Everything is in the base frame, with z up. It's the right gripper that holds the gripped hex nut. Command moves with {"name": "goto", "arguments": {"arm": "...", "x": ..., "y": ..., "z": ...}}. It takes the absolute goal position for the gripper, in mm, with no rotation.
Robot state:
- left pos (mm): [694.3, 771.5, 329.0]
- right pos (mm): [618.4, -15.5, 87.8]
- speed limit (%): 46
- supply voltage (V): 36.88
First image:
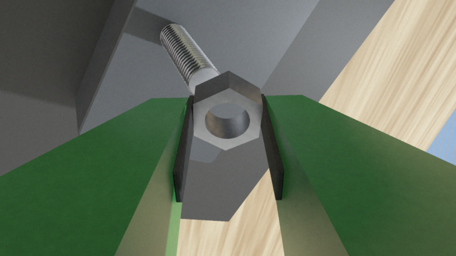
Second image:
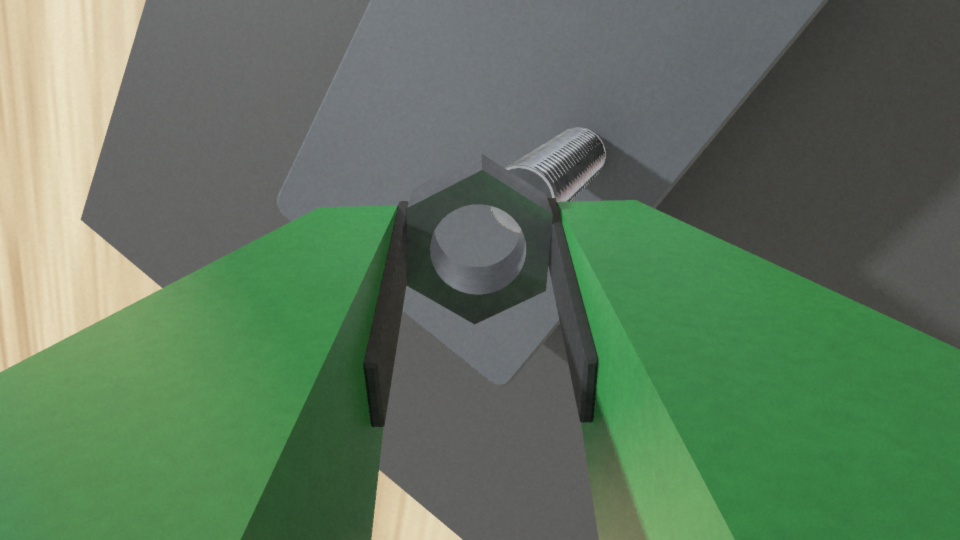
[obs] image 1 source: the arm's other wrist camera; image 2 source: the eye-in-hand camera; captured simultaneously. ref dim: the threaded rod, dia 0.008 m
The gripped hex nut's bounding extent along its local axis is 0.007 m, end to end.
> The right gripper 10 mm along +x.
{"name": "goto", "arguments": {"arm": "right", "x": 628.4, "y": -15.5, "z": 87.8}}
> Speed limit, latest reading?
46%
